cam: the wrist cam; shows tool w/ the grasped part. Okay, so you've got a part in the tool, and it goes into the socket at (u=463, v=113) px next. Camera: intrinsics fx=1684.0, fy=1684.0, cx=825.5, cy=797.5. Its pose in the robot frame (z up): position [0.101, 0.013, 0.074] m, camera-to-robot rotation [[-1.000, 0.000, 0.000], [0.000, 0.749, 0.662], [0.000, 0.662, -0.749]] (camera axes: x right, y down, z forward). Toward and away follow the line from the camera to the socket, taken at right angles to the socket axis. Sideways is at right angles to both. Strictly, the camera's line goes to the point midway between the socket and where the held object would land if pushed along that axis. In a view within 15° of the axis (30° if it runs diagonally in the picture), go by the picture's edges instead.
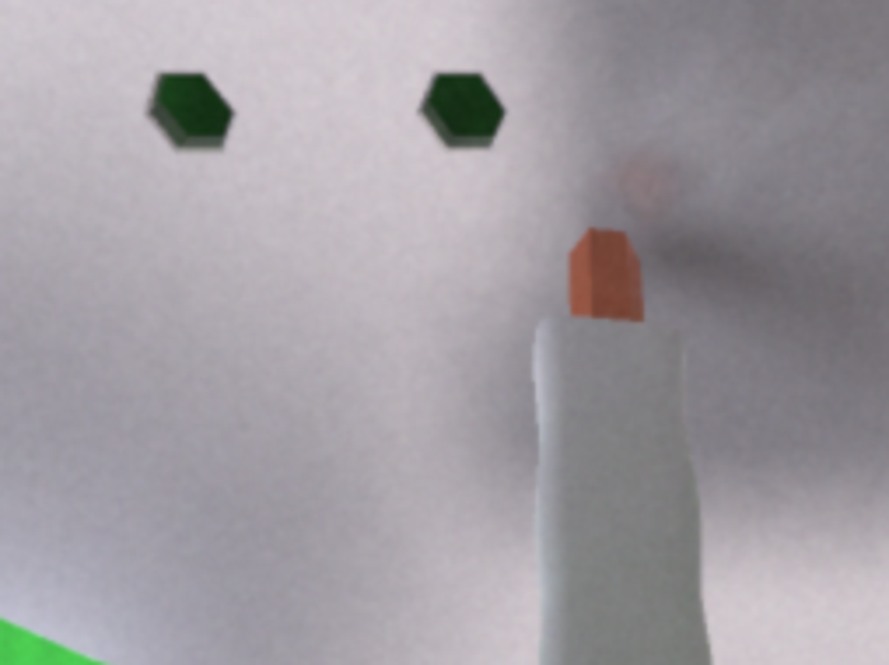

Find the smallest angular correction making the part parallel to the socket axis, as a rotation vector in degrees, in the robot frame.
[9, 6, 0]

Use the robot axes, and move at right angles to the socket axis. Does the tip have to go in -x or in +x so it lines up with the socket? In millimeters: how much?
+x, 7.7 mm
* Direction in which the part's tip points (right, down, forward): [-0.11, -0.77, 0.63]

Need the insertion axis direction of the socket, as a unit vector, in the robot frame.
[0.00, 0.00, -1.00]

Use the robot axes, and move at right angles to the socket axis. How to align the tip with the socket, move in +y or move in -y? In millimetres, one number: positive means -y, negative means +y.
7.4
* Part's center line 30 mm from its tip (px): (621, 609)

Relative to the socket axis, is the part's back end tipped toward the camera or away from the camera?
Away

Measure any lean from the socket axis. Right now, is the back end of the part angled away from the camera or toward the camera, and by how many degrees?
Away from the camera, 6 degrees
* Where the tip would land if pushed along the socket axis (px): (608, 237)

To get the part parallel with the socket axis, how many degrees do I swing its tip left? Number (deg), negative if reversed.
-10

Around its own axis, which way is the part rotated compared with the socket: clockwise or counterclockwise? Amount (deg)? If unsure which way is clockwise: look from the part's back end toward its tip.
Clockwise, 10°

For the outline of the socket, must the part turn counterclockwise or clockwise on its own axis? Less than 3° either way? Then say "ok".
Counterclockwise
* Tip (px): (604, 255)

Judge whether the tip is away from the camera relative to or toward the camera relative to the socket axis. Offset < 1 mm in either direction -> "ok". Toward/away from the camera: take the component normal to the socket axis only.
Away

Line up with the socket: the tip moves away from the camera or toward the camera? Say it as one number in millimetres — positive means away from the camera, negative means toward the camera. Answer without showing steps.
-3.6
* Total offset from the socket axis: 10.7 mm
